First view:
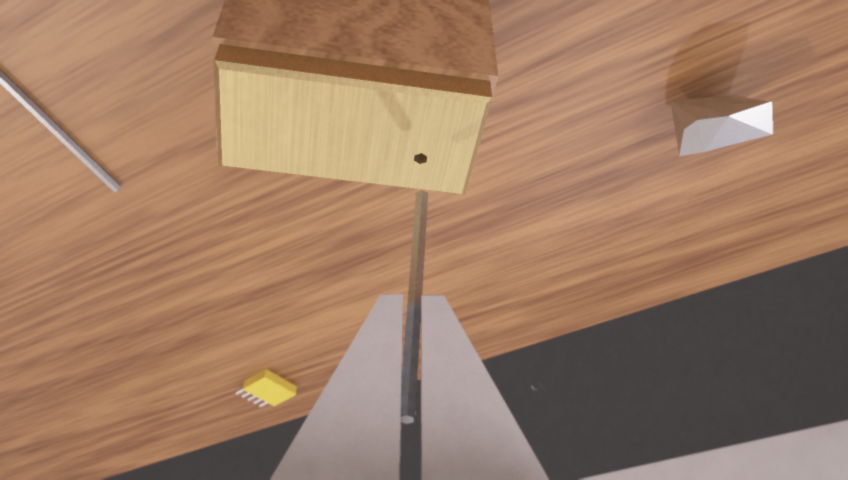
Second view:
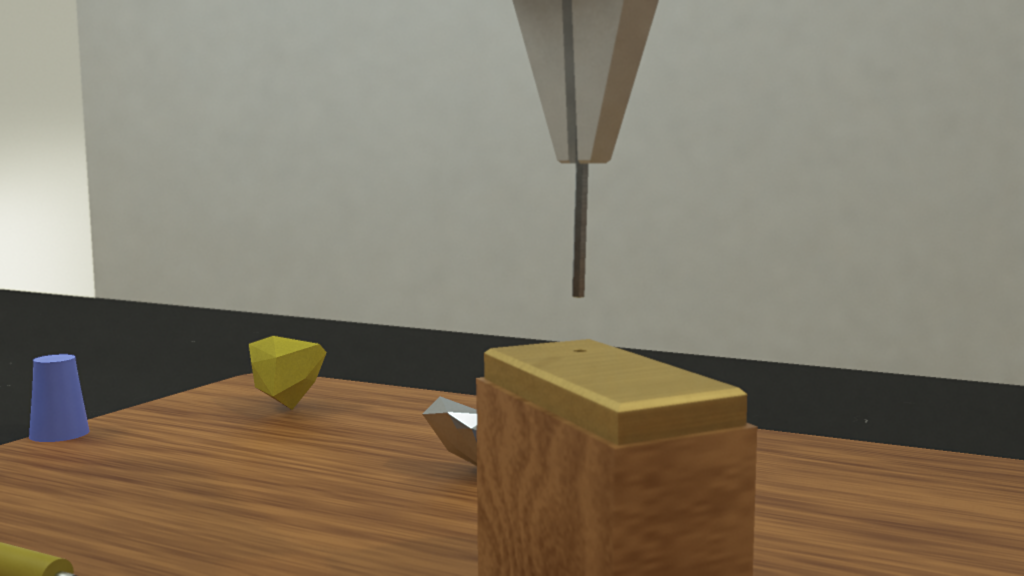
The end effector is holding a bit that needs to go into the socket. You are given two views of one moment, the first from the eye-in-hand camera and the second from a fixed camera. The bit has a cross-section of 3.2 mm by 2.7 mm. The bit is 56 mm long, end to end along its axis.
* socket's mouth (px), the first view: (420, 158)
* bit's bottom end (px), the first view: (422, 194)
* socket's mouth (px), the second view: (579, 350)
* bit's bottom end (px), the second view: (578, 296)
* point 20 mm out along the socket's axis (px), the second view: (580, 264)
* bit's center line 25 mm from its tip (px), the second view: (581, 188)
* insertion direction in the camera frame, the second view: [0.00, 0.99, 0.13]
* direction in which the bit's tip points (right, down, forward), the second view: [-0.02, 0.98, 0.17]
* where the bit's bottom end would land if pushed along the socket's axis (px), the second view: (577, 350)
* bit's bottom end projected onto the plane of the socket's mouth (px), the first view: (422, 157)
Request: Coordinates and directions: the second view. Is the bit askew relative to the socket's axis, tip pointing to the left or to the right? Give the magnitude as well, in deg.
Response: left, 1°
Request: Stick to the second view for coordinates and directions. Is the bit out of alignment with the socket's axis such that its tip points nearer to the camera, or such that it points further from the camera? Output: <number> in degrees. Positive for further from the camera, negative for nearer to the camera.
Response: 2
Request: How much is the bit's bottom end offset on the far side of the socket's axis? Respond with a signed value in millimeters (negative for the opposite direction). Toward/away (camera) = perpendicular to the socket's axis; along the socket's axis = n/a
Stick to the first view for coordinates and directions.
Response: -0.4
